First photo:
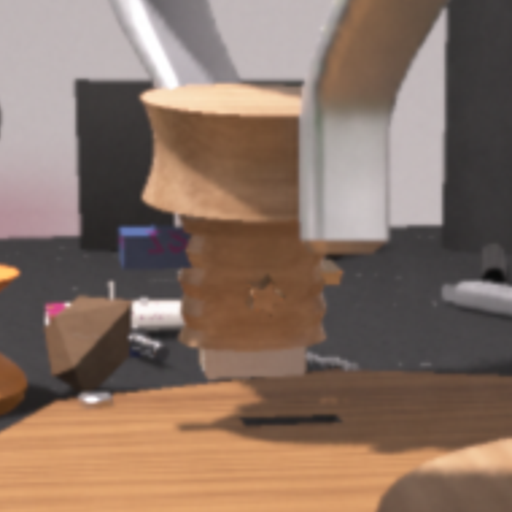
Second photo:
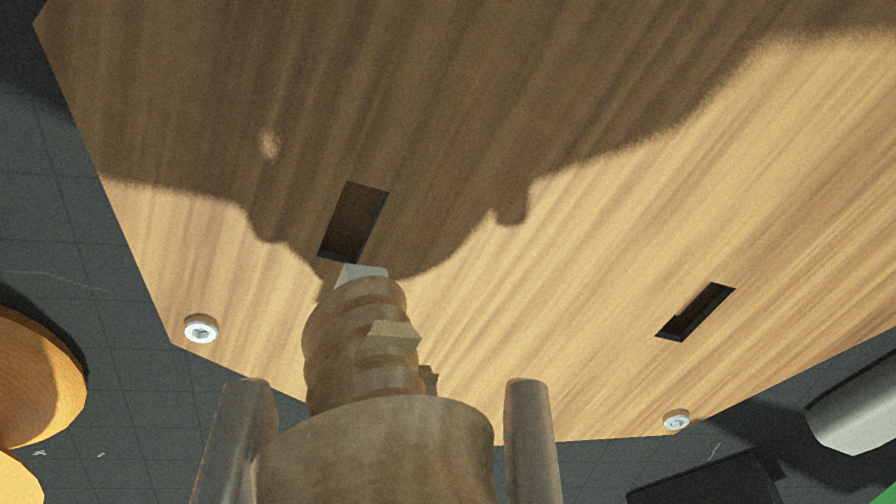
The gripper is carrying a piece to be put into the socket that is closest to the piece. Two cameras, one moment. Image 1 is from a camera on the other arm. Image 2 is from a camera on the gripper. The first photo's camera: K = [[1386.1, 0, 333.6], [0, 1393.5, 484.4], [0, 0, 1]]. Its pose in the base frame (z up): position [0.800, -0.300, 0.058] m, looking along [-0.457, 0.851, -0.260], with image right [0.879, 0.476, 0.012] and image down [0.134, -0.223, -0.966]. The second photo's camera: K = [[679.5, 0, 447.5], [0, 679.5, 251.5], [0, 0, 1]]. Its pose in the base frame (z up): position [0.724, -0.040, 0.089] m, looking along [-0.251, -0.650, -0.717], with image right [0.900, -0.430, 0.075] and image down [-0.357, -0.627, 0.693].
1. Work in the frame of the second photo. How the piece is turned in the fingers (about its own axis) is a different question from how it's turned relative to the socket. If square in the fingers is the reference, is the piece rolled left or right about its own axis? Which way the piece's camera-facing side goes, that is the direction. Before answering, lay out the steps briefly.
Across its tip, its midline runs from (330, 296) to (368, 300)
Square in the fingers, that would run from (329, 302) to (369, 295)
So it's rolled about 23° right
So: right
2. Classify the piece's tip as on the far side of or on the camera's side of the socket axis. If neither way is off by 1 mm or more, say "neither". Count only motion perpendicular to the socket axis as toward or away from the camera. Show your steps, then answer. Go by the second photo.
The second photo: tip at (349, 298), socket at (351, 225)
The first photo: tip at (252, 370), socket at (291, 420)
Let g be the gap along the axis, d the offset away from the second photo's camera, and s the offset to the right in the second photo
s ≈ 0.2 mm
In the second photo it looks 11.5 mm out along the axis: 0.66 g + 0.75 d = 11.5
In the first photo it looks 8.1 mm out along the axis: 0.98 g - 0.1 d - 0.19 s = 8.1
Solving: g = 9.1 mm, d = 7.4 mm
So: far side
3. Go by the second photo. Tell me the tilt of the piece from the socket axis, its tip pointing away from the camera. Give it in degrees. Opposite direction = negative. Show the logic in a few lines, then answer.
If it were straight, the piece would be seen about 48° from end-on
It's seen about 51° from end-on
Its tail end leans 51 - 48 = 3° away from the camera, so its tip points towards the camera
So: -3
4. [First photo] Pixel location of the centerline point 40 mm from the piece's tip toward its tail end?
(256, 122)
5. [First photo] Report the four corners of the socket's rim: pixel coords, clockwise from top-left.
(238, 417), (335, 414), (344, 422), (245, 426)
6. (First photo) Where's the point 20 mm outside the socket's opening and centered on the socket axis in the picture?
(291, 301)
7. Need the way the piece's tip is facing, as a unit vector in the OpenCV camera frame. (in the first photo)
[-0.04, 0.92, 0.40]
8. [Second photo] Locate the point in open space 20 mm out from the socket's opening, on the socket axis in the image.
(347, 321)
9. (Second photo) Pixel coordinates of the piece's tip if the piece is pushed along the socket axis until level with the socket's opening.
(351, 258)
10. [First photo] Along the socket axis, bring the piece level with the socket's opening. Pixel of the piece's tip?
(252, 424)
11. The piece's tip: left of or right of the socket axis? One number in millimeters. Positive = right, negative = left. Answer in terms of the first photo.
-6.5
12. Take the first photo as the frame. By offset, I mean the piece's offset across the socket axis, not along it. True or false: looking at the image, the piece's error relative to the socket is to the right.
False
